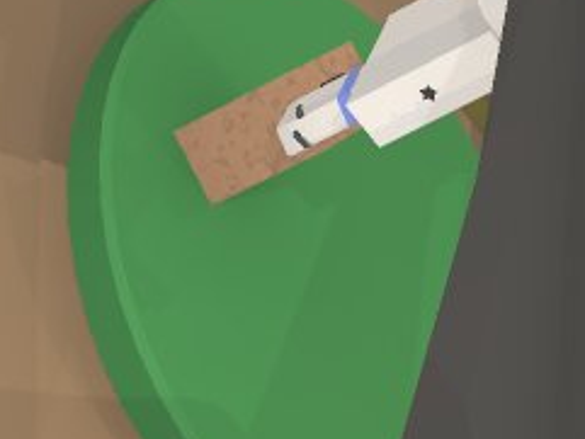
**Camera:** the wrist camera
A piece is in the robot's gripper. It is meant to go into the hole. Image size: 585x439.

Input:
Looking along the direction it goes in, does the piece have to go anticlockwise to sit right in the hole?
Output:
No
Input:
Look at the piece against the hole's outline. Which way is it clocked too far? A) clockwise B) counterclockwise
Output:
B
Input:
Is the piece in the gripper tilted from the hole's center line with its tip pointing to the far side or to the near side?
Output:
Near side
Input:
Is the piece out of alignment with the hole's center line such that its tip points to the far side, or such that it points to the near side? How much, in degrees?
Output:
Near side, 2°
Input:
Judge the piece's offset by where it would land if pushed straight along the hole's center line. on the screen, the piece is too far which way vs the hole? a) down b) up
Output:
a
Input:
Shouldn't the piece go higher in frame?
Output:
Yes
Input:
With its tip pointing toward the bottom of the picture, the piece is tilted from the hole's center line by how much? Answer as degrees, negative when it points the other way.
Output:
1
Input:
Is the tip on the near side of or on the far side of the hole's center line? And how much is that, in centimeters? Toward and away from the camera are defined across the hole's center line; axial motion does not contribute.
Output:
Near side, 1.18 cm
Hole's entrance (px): [339, 93]
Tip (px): [291, 126]
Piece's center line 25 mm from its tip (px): [473, 33]
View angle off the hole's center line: 57°
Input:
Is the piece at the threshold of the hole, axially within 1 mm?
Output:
Yes
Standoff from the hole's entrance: 0.03 cm
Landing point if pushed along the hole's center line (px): [289, 127]
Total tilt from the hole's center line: 2°
